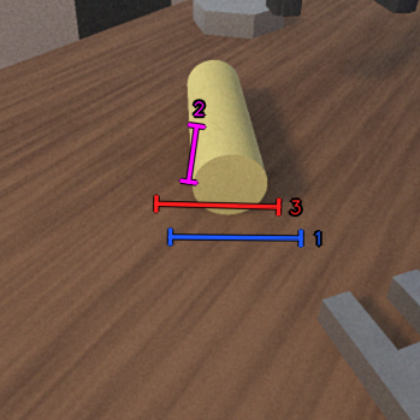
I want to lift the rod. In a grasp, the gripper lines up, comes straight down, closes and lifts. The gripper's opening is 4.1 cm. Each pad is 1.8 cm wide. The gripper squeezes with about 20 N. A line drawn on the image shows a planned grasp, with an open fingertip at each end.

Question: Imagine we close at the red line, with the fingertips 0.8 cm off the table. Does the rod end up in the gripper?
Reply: Yes.
